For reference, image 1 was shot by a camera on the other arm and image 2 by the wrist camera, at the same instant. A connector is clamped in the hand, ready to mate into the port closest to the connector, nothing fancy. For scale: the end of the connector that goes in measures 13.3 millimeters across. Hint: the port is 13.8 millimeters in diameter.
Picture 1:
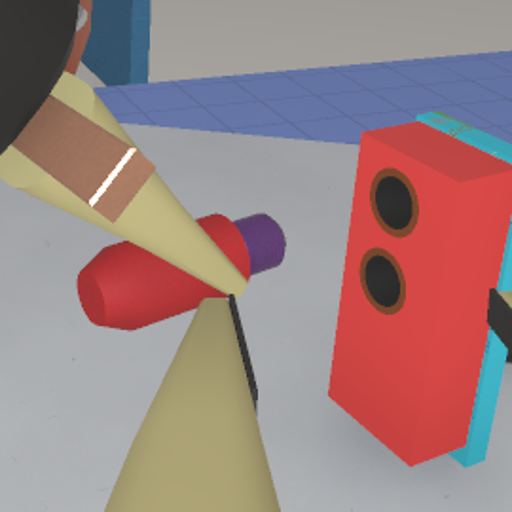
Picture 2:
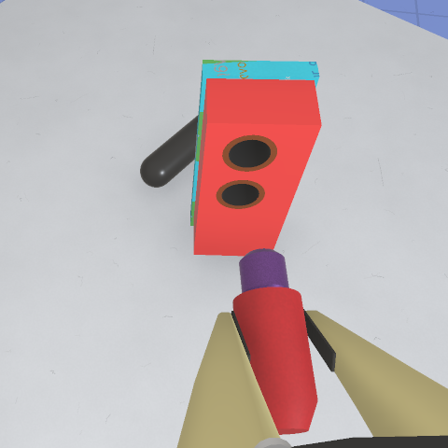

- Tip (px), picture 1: (273, 238)
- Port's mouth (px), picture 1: (393, 202)
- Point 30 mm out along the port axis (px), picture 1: (297, 225)
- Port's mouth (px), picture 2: (249, 154)
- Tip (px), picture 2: (261, 255)
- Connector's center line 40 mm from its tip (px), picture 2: (278, 393)
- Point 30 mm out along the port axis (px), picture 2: (254, 230)
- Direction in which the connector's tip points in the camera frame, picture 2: [-0.02, -0.90, 0.44]
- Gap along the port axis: 38.0 mm
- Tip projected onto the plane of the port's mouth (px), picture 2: (253, 156)
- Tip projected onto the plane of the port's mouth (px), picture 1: (397, 208)
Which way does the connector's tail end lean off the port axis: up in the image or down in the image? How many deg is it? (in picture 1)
Down, 4 degrees
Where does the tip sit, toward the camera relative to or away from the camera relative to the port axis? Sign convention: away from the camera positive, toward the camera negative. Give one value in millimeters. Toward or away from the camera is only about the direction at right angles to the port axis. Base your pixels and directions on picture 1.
-0.8
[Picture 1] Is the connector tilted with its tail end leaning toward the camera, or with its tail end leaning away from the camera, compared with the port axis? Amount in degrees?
Toward, 1 degree
